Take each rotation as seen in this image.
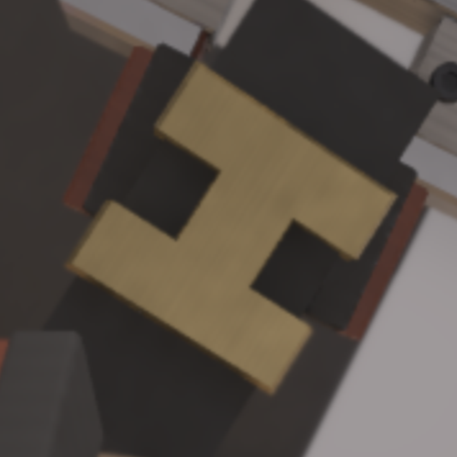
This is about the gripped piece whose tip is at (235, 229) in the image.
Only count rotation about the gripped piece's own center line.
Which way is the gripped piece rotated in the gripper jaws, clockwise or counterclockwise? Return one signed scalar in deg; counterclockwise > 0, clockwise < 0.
-8
